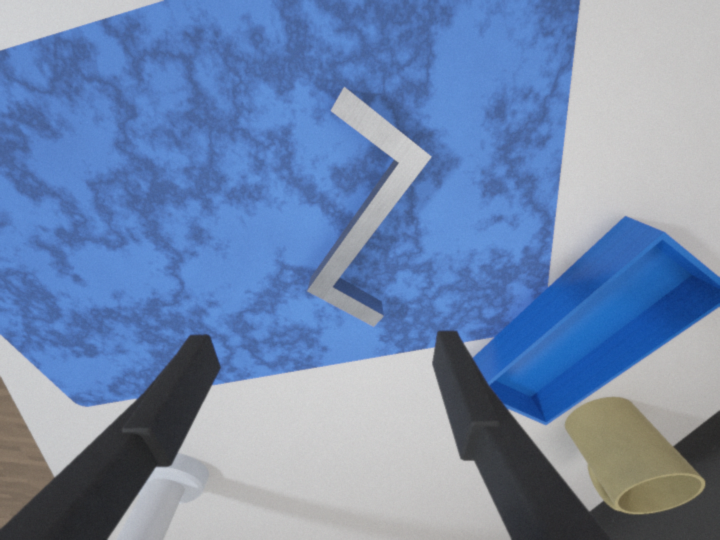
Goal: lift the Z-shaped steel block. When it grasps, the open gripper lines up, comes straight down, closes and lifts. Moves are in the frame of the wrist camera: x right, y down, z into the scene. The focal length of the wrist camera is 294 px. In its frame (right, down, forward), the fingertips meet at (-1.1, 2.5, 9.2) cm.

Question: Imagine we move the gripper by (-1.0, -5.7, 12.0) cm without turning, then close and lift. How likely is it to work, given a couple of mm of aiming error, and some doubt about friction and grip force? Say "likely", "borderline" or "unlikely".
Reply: borderline

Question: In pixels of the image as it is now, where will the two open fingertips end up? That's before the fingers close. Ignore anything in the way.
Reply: (284, 226) and (378, 225)

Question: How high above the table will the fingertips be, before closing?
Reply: 1.4 cm
